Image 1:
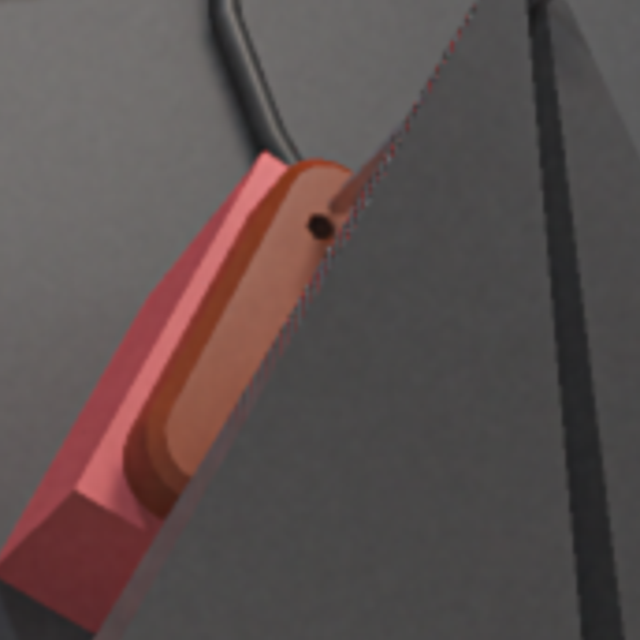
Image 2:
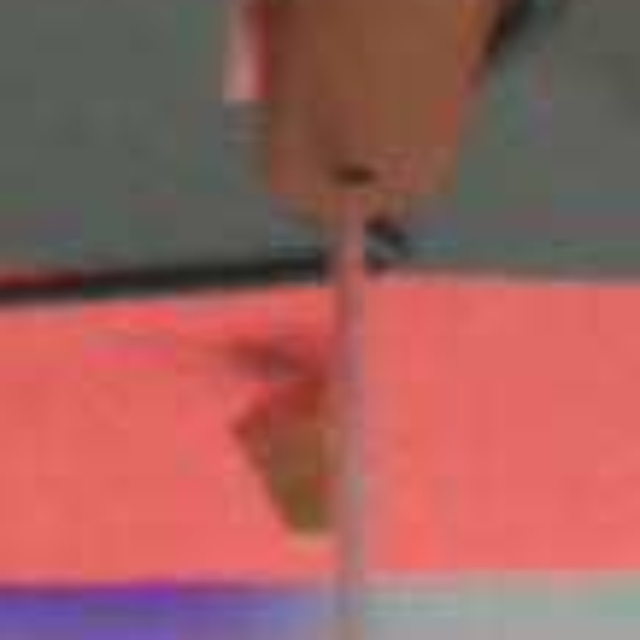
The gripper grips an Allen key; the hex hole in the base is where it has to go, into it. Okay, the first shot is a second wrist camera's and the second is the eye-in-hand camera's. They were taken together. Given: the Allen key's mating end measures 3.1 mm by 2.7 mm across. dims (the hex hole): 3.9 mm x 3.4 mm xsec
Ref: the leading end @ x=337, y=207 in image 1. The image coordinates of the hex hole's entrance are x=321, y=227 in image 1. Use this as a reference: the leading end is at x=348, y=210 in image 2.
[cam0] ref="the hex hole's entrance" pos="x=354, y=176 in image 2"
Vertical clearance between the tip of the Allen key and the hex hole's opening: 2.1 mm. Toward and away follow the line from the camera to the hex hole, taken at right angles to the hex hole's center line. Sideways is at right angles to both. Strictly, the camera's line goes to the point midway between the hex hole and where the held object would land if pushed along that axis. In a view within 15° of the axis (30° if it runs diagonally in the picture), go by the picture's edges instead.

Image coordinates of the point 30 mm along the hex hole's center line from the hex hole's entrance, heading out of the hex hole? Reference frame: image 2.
x=357, y=526
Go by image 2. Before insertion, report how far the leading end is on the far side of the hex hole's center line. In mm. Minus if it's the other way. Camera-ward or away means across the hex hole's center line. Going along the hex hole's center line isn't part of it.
+2.7
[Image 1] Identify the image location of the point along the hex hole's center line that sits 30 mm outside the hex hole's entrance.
x=418, y=125
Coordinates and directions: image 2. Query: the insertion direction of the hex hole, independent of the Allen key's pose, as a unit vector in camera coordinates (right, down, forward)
[-0.01, -0.98, 0.21]
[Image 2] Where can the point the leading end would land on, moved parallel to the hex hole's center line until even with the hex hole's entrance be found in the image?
x=348, y=188
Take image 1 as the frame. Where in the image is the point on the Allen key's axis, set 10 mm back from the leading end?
x=367, y=175
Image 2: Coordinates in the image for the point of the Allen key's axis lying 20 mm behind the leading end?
x=349, y=438
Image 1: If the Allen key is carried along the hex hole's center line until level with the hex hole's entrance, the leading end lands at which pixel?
x=331, y=213
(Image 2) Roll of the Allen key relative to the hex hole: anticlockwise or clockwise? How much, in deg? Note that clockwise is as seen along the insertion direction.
Hard to tell from this view: probably between 30 degrees clockwise and 15 degrees anticlockwise. A closer look or another angle would help.
